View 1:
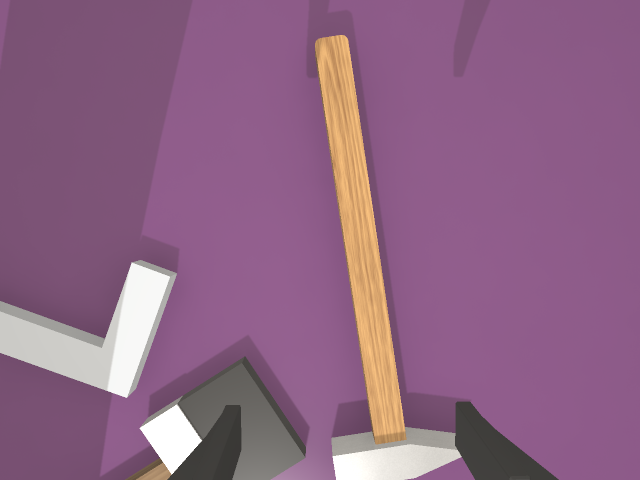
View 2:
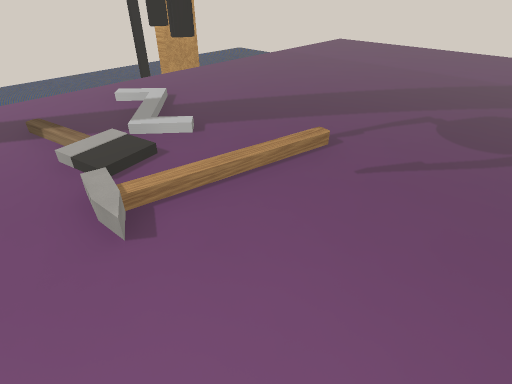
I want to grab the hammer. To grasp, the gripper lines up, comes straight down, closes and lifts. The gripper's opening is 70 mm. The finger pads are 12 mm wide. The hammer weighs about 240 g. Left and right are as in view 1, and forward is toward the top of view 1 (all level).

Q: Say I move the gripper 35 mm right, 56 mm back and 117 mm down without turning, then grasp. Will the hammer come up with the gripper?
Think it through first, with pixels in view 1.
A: Open fingertips: (333, 421) and (449, 419)
Their height above the table: 7 mm
Way in: clear.
The fingers overlap it by 8 mm from their tips.
Width at the pads: 20 mm
Once gripped, the pads press on it head-on.
Weight: about 240 g
Center of mass: (383, 421), 2 mm horizontally from the middle of where it's gripped
The pads can hold that.
Answer: Yes.

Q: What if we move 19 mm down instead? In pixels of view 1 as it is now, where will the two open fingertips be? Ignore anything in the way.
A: (250, 401) and (438, 398)

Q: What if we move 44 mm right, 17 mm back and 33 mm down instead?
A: (364, 426) and (536, 423)

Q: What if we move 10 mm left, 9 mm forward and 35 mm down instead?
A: (230, 364) and (403, 362)
